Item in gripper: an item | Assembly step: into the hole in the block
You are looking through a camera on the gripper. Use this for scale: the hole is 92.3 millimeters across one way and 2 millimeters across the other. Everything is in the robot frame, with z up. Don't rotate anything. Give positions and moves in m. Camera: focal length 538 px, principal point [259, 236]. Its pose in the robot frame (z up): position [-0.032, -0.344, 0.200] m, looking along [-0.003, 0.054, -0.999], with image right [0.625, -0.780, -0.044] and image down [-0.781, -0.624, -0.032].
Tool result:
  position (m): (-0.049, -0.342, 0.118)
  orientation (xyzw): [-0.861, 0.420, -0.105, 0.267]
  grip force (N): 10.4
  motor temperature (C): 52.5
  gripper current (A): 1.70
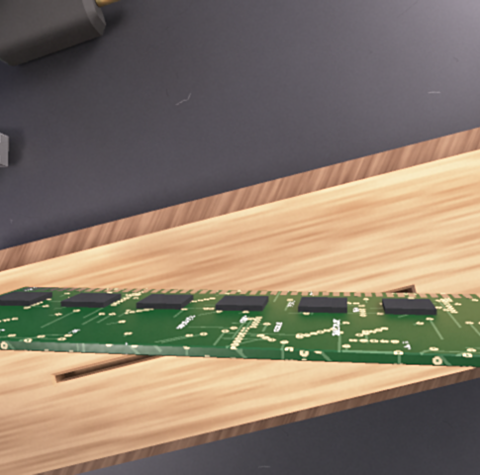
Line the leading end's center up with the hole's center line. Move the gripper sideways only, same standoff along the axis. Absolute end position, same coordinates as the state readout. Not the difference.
(-0.061, -0.347, 0.118)
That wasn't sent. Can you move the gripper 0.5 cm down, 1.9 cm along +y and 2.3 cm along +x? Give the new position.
(-0.026, -0.323, 0.113)
